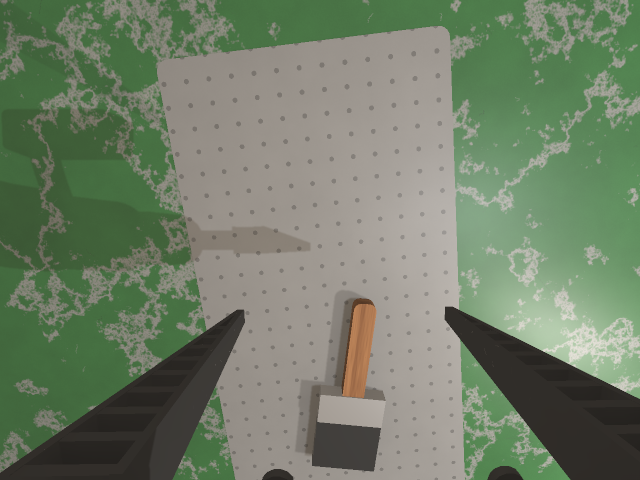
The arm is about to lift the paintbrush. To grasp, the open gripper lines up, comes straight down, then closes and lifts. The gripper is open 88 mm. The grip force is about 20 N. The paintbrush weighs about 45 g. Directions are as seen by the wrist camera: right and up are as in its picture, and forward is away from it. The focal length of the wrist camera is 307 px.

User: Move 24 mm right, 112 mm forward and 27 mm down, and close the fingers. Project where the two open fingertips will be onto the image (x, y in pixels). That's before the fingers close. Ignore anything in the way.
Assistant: (308, 314) and (417, 312)

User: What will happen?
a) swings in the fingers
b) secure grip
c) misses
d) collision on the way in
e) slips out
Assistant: b
